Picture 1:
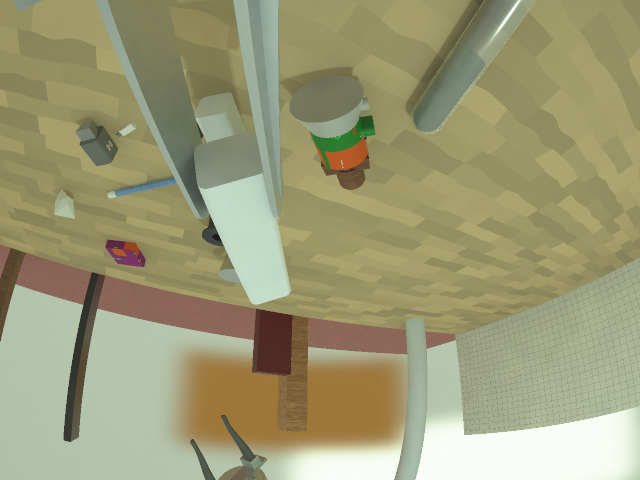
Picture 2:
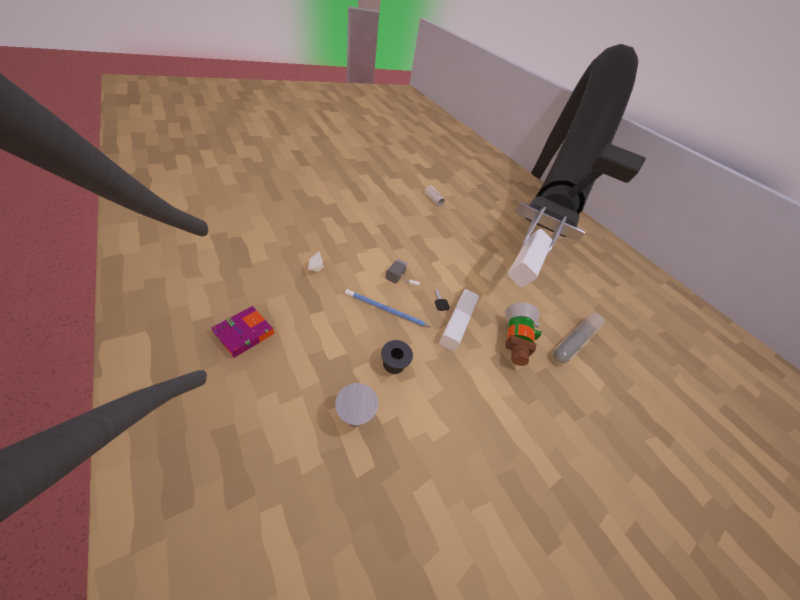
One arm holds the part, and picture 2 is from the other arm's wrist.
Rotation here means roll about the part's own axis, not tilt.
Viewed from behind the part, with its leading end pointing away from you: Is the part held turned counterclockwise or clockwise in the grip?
Counterclockwise

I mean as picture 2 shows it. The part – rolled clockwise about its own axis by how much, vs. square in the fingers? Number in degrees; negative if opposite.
19

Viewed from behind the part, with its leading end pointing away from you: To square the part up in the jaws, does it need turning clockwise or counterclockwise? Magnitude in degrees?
Clockwise, 19°

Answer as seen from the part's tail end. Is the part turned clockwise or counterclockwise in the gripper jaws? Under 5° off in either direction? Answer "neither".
Counterclockwise

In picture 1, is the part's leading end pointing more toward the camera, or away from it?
Away
